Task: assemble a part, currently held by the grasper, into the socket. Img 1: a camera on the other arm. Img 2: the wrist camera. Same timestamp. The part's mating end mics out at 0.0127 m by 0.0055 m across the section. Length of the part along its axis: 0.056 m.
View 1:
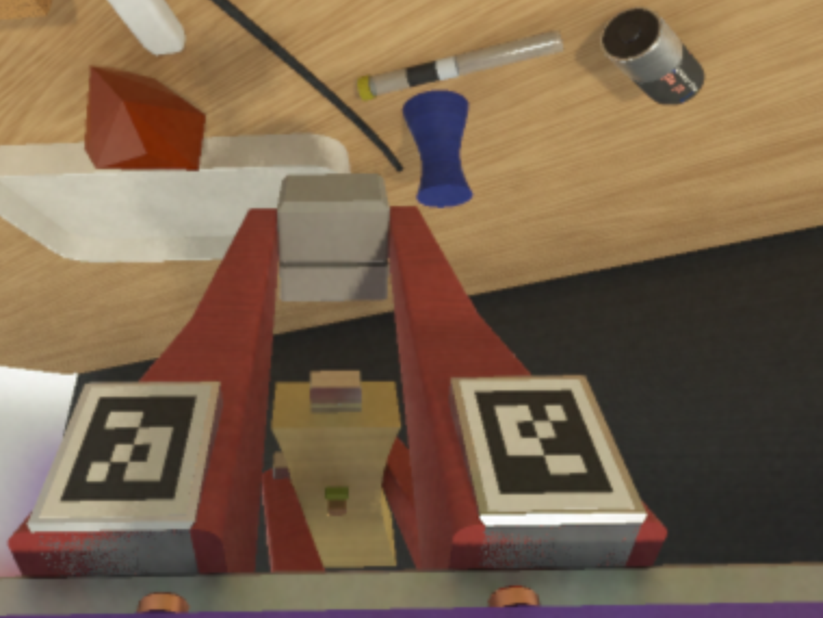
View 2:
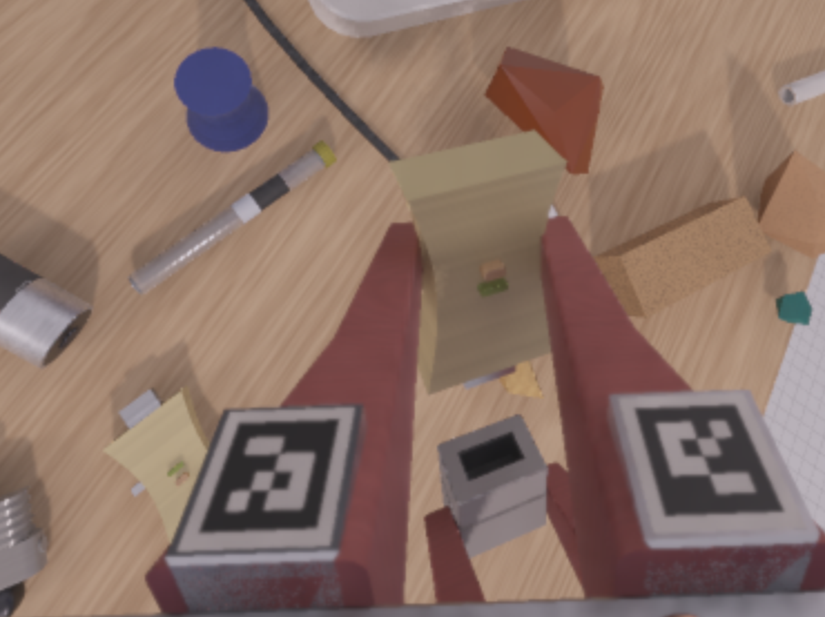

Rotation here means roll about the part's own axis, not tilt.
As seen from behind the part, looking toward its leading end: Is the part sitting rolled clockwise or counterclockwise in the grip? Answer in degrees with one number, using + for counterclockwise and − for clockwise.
20
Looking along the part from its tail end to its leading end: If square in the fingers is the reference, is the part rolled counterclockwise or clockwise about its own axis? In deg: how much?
counterclockwise, 20 deg
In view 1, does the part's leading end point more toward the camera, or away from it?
toward
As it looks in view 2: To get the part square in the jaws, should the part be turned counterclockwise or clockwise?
clockwise
